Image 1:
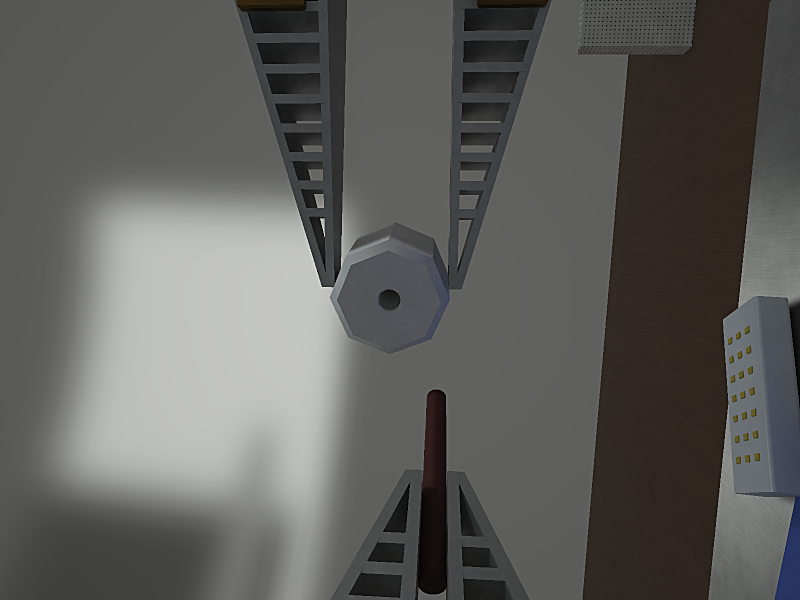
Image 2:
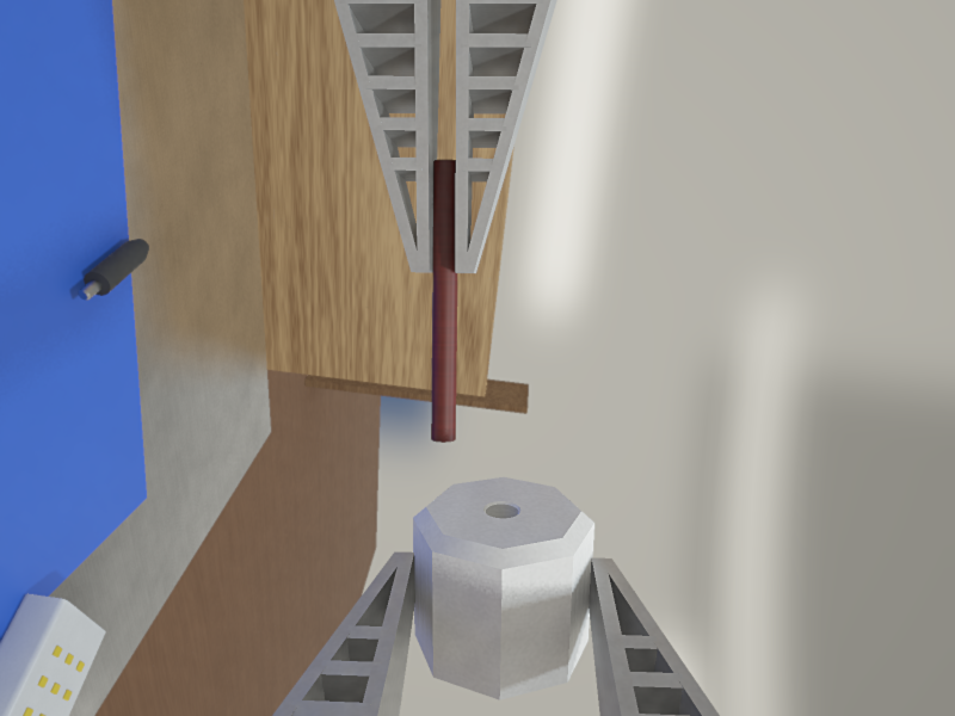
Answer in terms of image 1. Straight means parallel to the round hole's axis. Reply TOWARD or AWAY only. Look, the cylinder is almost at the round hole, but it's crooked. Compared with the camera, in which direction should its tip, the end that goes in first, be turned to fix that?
AWAY

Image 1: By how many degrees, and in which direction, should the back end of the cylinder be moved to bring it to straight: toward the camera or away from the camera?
8°, toward the camera

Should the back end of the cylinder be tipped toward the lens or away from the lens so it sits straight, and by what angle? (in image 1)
Toward the lens, 8°

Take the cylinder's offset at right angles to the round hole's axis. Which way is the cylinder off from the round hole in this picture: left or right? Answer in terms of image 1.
right

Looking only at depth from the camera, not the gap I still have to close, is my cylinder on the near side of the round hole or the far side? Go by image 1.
It's on the far side.

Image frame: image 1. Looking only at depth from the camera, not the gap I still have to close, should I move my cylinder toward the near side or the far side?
Toward the near side.
